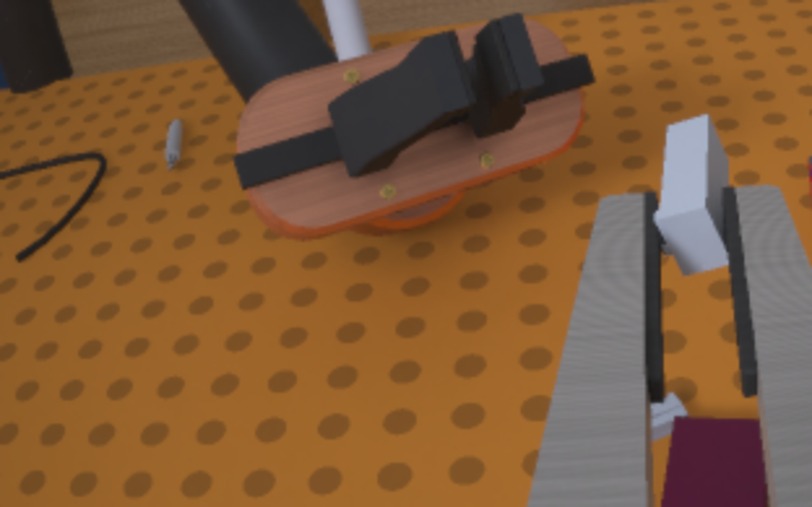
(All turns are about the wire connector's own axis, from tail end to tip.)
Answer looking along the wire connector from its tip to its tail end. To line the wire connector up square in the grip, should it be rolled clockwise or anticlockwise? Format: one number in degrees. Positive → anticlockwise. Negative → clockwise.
18

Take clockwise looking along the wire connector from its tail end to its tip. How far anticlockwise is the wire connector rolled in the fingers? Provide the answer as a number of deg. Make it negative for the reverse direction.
18

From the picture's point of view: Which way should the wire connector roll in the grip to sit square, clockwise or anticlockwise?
Clockwise
